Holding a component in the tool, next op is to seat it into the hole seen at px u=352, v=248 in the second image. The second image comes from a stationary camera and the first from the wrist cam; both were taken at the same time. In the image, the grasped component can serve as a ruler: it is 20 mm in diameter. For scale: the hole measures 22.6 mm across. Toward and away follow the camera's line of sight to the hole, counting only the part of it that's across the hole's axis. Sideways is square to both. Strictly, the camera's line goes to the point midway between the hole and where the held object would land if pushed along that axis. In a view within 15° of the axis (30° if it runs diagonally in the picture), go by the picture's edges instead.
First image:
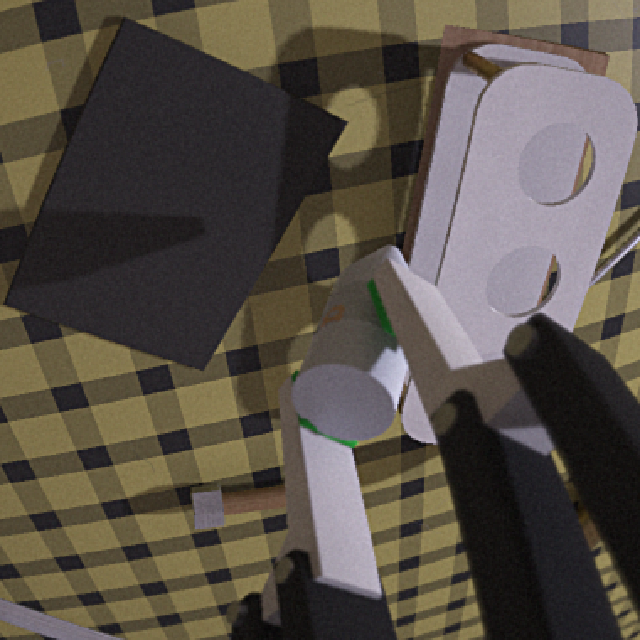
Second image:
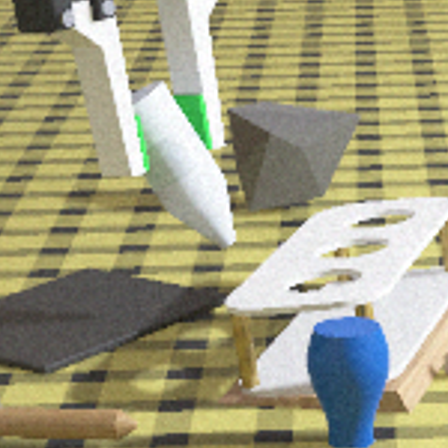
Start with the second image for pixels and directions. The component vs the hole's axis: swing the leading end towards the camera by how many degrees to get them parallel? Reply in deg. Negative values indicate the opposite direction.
2
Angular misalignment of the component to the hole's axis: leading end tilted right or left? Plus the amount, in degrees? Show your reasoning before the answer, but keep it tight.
Leading end at (228, 243)
50 mm back along its center line: (137, 105)
If it were straight, that would be at (199, 81)
The difference has a component of 65.1 px left
At about 3.38 px/mm, that's 65.1 / 3.38 = 19.3 mm
Its rear end leans asin(19.3 / 50) = 23° that way, so its leading end points right
Answer: right, 23°
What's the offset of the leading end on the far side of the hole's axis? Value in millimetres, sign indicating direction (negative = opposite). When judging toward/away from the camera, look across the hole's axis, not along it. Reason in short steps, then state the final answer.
The second image: leading end at (228, 243), hole at (352, 248)
The first image: leading end at (390, 253), hole at (524, 282)
Let g be the gap along the axis, d the offset away from the second image's camera, and s the offset to the right in the second image
s ≈ -36.5 mm
In the second image it looks 7.1 mm out along the axis: 0.97 g + 0.23 d + 0.01 s = 7.1
In the first image it looks -25.5 mm out along the axis: 0.63 g - 0.67 d + 0.39 s = -25.5
Solving: g = 3.0 mm, d = 19.7 mm
Answer: 19.7
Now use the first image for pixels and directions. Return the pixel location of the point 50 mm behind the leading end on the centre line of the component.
(345, 396)
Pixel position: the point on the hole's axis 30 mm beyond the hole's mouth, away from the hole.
(570, 346)
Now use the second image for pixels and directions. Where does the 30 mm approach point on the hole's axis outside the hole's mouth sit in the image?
(336, 149)
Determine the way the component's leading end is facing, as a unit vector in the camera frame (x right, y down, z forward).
[0.51, 0.80, 0.32]
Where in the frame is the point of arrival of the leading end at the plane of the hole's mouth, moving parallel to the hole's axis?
(230, 252)
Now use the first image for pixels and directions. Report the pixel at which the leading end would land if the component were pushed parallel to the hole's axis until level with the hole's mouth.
(387, 248)
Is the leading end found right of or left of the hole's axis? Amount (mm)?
left, 25.4 mm
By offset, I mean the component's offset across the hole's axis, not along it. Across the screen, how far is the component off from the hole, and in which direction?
25.4 mm to the left
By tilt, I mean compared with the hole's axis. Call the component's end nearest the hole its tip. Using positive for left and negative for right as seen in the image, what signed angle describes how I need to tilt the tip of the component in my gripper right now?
21°
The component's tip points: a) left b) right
b
